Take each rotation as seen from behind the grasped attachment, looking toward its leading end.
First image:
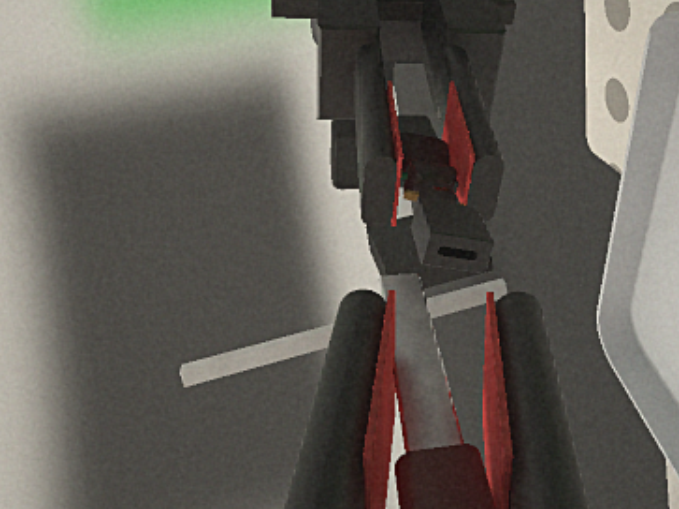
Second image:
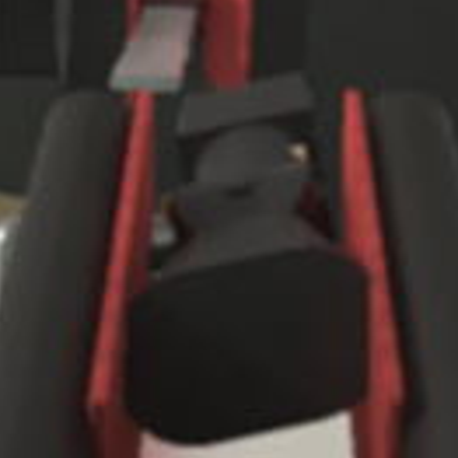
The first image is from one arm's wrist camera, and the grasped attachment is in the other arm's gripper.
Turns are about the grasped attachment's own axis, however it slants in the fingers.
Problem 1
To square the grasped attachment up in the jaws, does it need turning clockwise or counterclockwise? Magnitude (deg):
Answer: clockwise, 11.9°
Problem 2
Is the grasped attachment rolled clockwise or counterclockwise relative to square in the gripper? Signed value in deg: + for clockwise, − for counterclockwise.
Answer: -11.9
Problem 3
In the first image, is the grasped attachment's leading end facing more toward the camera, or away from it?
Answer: toward
